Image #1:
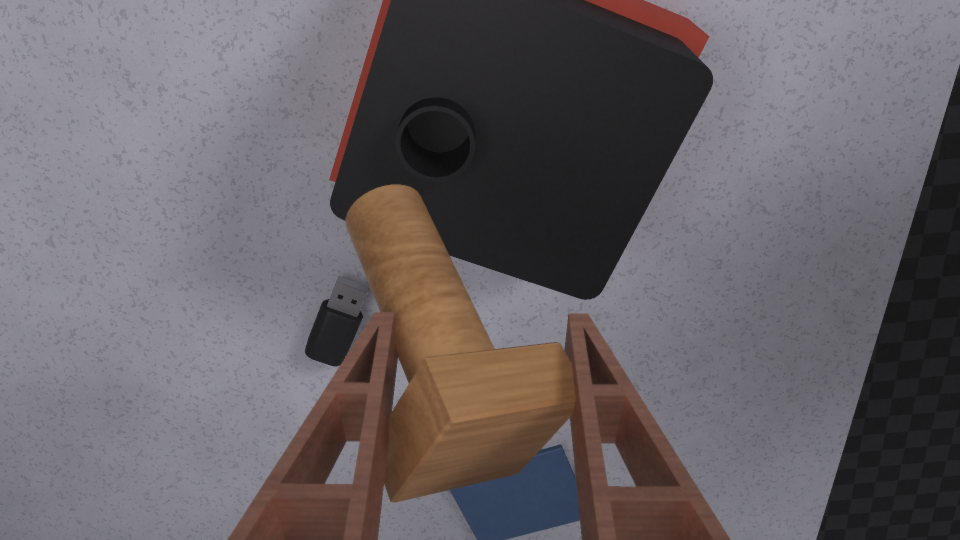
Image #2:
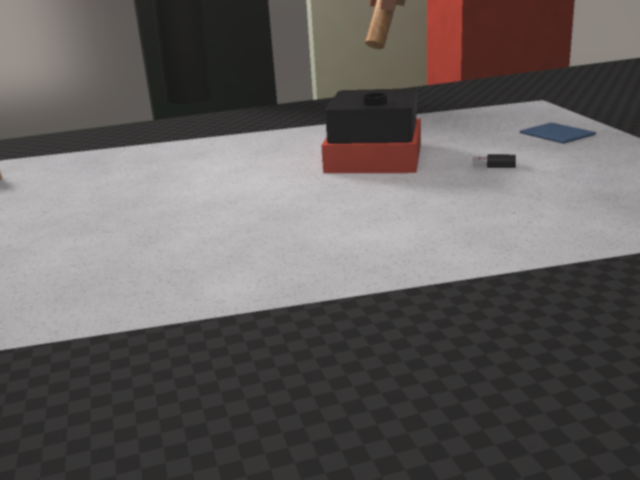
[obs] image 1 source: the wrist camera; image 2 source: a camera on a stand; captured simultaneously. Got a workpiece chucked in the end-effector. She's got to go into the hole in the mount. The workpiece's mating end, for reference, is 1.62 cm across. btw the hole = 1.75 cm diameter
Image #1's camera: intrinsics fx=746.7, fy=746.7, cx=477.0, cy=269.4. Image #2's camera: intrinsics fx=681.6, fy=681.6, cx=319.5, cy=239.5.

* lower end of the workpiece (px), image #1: (384, 213)
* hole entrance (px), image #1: (435, 144)
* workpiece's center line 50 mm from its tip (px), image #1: (480, 429)
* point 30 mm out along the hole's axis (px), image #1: (427, 193)
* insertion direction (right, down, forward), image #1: [0.01, -0.49, 0.87]
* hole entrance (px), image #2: (374, 95)
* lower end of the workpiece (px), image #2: (374, 44)
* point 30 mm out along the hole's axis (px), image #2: (373, 58)
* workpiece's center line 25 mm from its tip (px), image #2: (382, 16)
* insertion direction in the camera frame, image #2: [0.06, 0.92, 0.40]
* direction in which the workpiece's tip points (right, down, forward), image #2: [-0.27, 0.96, -0.08]
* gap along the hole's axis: 42 mm
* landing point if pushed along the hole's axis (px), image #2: (376, 96)
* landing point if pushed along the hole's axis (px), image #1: (404, 141)
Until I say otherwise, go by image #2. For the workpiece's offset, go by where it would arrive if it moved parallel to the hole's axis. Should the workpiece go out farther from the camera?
Yes
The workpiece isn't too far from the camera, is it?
No, it isn't.
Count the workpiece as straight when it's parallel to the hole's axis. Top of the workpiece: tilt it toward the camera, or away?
Toward
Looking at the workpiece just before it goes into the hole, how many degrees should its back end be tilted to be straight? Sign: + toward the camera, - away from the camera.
+30°
